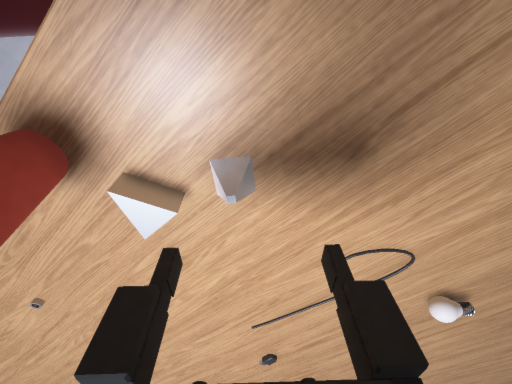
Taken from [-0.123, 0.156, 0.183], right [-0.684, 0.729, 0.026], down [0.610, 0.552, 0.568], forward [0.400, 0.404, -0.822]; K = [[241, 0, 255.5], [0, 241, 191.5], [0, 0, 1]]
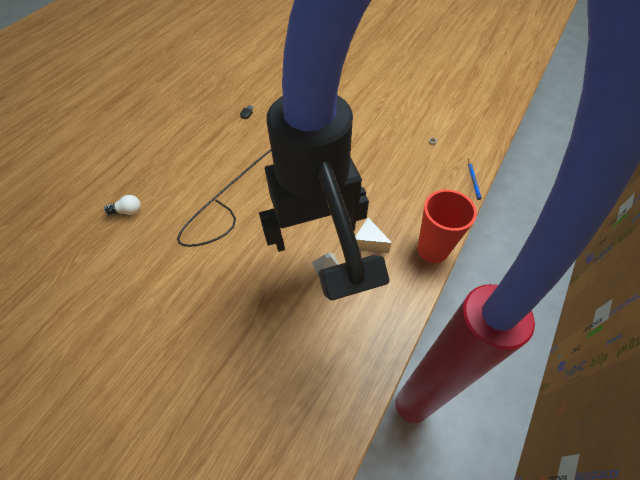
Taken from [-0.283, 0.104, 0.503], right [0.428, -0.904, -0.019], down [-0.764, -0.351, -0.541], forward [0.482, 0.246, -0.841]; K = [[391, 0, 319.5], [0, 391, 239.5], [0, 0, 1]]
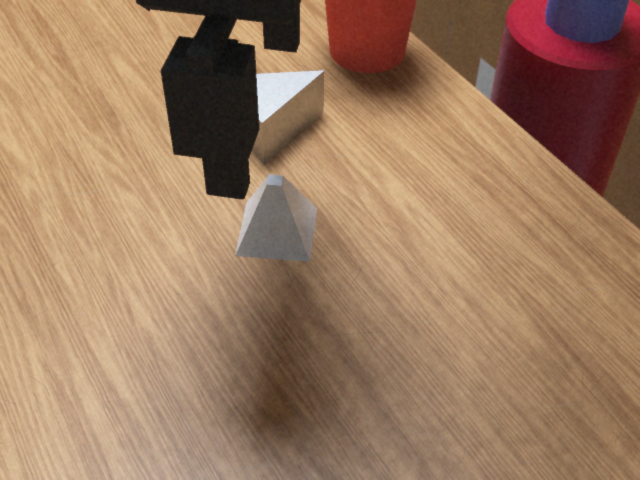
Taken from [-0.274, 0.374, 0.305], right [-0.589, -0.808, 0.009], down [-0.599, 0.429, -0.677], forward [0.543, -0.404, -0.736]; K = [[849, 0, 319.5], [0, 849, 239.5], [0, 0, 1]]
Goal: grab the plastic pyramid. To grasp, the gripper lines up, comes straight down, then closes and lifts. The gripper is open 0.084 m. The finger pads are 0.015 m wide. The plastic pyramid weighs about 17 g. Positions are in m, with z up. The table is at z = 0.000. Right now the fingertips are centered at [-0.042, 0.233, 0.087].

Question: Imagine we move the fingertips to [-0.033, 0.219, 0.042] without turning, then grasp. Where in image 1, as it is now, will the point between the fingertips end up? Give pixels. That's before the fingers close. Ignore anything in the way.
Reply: [229, 204]

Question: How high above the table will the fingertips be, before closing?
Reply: 0.042 m

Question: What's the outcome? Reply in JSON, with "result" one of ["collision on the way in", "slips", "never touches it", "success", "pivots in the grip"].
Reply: {"result": "never touches it"}

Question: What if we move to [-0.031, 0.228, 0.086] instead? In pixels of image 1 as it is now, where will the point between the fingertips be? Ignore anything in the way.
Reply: [234, 258]

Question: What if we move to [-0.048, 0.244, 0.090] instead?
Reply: [273, 261]

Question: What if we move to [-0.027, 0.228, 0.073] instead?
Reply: [230, 245]

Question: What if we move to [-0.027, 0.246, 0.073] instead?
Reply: [251, 257]
